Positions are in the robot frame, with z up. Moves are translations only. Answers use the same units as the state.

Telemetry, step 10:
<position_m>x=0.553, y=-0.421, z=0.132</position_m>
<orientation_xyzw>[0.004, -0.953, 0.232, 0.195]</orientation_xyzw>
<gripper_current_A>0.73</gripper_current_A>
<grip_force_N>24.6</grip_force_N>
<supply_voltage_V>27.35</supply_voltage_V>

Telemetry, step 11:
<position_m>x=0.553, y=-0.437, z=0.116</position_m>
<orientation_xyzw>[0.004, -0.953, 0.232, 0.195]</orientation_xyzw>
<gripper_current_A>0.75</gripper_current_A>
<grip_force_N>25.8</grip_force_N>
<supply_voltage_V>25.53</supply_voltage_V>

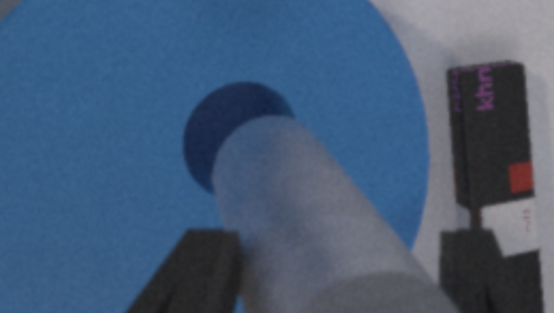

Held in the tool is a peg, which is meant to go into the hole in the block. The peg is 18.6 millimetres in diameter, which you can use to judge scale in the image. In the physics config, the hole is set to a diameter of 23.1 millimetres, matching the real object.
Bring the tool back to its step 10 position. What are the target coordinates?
x=0.553, y=-0.421, z=0.132
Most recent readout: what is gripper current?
0.75 A
